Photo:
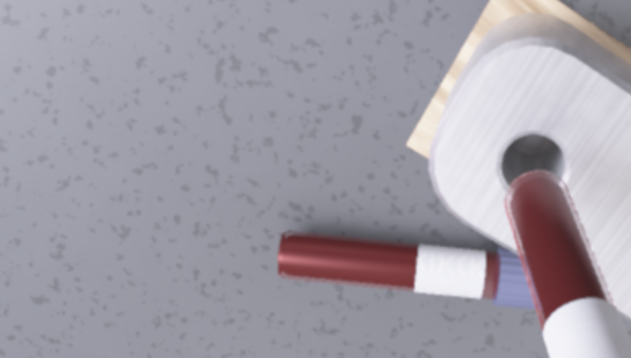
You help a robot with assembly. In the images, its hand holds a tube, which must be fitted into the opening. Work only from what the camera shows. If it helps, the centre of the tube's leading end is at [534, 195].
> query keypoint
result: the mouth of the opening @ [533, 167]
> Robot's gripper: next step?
Swing the tube's rear end 12° left and 18° towards the camera, pivoting on its tip. Then slide it straight in.
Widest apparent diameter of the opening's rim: 65 px
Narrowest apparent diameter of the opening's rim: 62 px
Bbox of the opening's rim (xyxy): [501, 135, 565, 198]
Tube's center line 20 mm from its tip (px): [568, 288]
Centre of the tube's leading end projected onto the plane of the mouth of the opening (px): [534, 167]
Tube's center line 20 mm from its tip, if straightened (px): [536, 250]
